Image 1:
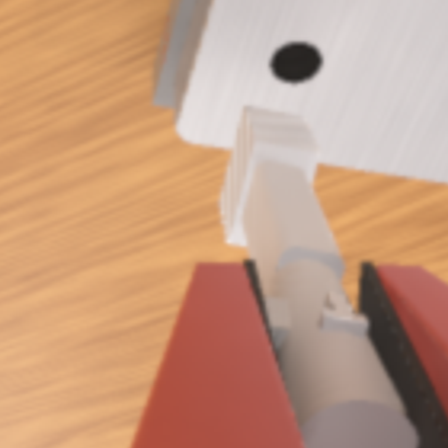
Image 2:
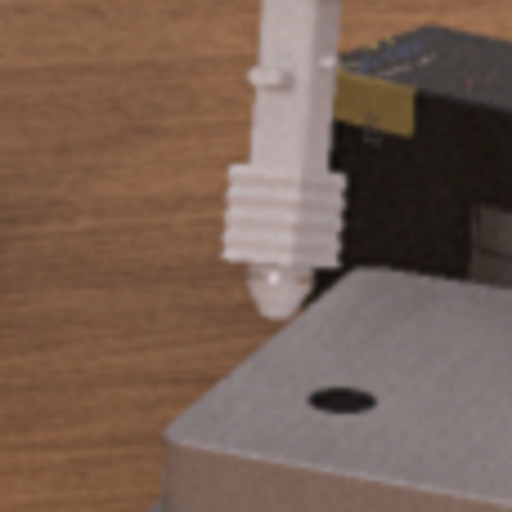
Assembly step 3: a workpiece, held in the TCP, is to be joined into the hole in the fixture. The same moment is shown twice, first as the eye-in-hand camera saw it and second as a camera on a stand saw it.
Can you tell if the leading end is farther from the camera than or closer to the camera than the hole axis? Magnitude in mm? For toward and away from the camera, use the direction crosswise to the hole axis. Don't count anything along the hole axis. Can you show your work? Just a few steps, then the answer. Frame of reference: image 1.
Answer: Image 1: leading end at [256, 144], hole at [296, 63]
Image 2: leading end at [276, 317], hole at [342, 400]
Let g be the gap along the axis, d the offset away from image 1's camera, and s the offset to the right in image 1
s ≈ -7.5 mm
In image 1 it looks 9.1 mm out along the axis: 0.61 g + 0.79 d + 0.04 s = 9.1
In image 2 it looks 8.4 mm out along the axis: 0.93 g - 0.38 d + 0.04 s = 8.4
Solving: g = 10.8 mm, d = 3.6 mm
So: 3.6 mm farther

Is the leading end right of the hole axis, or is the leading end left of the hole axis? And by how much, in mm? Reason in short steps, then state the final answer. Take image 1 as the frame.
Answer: Leading end at [256, 144], hole at [296, 63]
Gap along the axis ≈ 10.8 mm
Pushed straight in, it lands at [247, 92]
Its miss has a component of 53.4 px left
Scale that way ≈ 7.12 px/mm
Offset = 53.4 / 7.12 = 7.5 mm
So: 7.5 mm left

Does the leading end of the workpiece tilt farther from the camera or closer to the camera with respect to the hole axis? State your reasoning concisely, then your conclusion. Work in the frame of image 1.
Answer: If it were straight, the workpiece would be seen about 43° from end-on
It's seen about 24° from end-on
Its back end leans 43 - 24 = 19° closer to the camera, so its leading end points farther from the camera
So: Farther
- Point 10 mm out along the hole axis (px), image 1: [308, 109]
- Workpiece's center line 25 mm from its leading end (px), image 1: [287, 242]
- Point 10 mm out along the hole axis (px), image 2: [345, 313]
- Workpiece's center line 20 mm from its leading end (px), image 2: [292, 125]
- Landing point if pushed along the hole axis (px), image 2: [273, 413]

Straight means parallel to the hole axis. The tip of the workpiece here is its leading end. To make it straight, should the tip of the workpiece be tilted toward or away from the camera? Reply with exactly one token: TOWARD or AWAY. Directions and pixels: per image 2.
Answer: AWAY

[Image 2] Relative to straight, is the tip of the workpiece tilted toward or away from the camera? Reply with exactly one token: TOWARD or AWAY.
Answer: TOWARD
